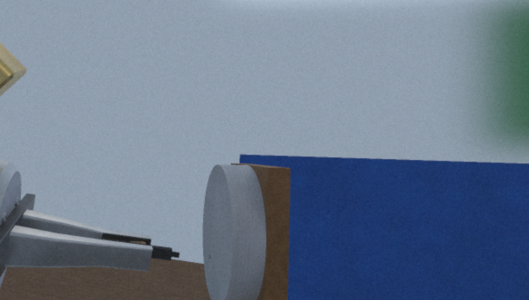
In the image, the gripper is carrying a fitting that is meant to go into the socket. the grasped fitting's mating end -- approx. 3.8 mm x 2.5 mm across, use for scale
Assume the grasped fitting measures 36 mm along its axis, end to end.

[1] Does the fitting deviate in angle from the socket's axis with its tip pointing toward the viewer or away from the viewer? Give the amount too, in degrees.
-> Can't tell exactly from this view: somewhere between 23 deg toward and 14 deg away. A closer look or another angle would help.
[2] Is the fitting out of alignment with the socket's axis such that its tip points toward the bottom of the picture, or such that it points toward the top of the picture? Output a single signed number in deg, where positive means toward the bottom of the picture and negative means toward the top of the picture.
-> +8
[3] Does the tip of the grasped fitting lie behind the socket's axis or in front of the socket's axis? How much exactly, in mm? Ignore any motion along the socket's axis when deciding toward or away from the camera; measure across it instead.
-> Unclear from this view: somewhere between 2.0 mm in front and 11.0 mm behind. I'd look again from closer, or from another side.
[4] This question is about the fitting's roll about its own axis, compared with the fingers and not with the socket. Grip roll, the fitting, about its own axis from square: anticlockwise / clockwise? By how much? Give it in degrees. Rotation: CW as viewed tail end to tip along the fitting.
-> Can't tell exactly from this view: probably between 9 deg clockwise and 60 deg anticlockwise. I'd look again from closer, or from another side.
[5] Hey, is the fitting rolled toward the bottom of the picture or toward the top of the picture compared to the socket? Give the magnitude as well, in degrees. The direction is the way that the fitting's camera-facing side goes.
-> Unclear from this view: probably between 49 deg up and 19 deg down. A closer look or another angle would help.
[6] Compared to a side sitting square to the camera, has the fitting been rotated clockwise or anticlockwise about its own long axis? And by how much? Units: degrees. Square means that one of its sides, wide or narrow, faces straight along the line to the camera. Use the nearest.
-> Hard to tell from this view: probably between 64 deg clockwise and 5 deg anticlockwise. I'd look again from closer, or from another side.
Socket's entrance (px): [209, 257]
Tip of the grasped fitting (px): [179, 255]
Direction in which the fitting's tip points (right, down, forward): [0.97, 0.17, 0.17]
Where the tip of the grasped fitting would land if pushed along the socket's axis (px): [208, 254]
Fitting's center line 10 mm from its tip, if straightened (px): [161, 255]
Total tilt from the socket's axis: 8 deg
